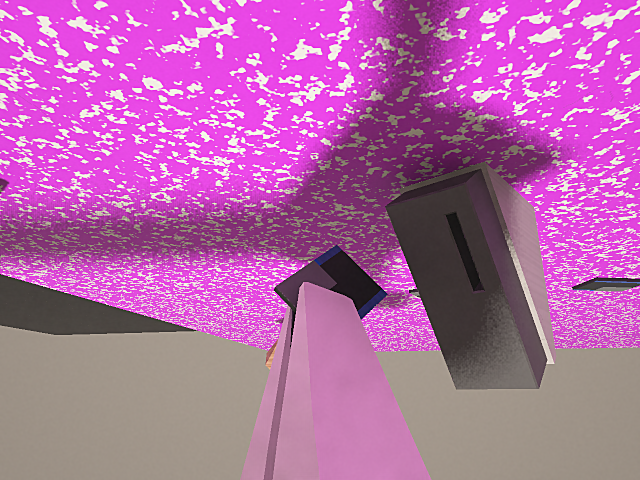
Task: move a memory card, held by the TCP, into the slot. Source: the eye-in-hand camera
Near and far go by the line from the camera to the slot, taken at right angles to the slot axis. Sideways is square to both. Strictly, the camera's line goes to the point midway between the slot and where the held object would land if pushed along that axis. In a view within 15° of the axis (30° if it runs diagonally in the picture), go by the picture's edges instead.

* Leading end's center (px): [360, 270]
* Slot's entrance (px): [464, 253]
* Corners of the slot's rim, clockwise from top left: [445, 215], [455, 213], [483, 290], [473, 292]
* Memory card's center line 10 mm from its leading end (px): [344, 283]
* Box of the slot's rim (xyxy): [445, 213, 483, 292]
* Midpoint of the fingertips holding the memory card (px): [320, 298]
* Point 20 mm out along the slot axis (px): [441, 282]
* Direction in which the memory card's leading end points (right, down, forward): [0.59, -0.38, 0.71]
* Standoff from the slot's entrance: 2.0 mm
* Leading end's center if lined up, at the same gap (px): [462, 256]
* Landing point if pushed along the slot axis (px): [363, 268]

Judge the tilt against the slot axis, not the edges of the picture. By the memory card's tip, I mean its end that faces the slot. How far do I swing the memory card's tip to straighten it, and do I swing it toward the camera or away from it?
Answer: 4°, away from the camera

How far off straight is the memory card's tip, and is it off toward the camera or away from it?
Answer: 4°, toward the camera

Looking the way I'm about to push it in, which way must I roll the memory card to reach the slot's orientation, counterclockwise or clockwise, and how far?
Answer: Clockwise, 32°.

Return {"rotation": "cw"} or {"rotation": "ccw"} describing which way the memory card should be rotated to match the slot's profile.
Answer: {"rotation": "cw"}

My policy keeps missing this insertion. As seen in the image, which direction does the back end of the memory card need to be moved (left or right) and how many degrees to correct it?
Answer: Right, 2 degrees

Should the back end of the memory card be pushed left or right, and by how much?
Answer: Right, 2°

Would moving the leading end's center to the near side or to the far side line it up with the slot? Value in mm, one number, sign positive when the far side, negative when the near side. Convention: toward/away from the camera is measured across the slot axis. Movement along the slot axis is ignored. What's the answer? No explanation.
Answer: -30.0
